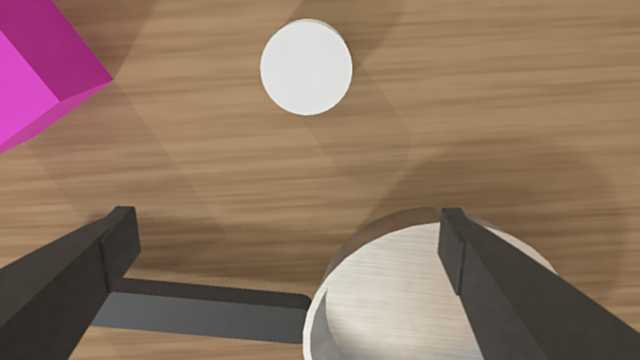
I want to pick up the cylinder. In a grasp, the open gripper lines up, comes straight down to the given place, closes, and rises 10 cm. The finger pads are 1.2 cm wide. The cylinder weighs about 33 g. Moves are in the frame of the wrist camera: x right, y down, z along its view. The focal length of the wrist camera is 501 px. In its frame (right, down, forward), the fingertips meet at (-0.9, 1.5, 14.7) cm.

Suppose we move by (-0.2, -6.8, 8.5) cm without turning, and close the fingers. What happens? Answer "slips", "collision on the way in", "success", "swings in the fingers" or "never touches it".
success

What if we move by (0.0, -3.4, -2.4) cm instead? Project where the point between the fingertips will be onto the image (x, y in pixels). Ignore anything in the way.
(282, 99)

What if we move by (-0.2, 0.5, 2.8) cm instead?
(287, 236)
